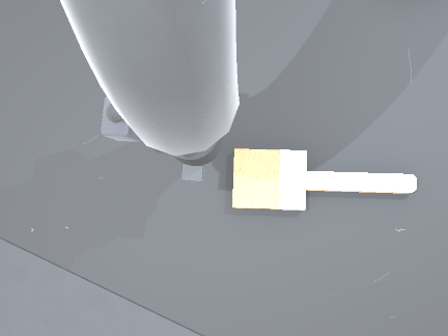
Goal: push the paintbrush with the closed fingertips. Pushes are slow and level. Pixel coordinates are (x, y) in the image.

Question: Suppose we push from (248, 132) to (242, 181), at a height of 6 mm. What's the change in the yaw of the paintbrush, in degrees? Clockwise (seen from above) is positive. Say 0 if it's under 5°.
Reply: -20
